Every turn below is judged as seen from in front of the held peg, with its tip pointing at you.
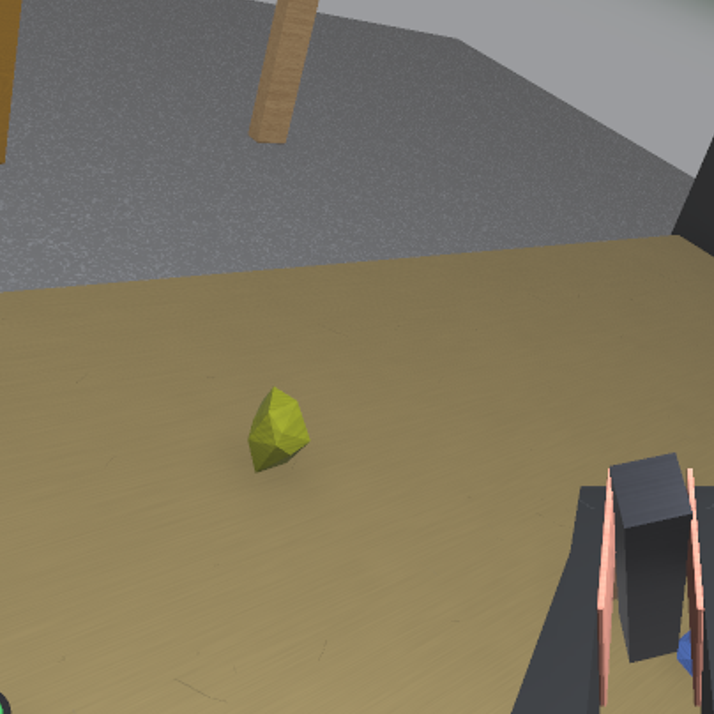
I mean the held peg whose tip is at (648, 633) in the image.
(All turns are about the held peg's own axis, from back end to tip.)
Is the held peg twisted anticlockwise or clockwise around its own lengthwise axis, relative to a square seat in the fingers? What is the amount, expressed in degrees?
Clockwise, 14 degrees
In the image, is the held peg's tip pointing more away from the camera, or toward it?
Away
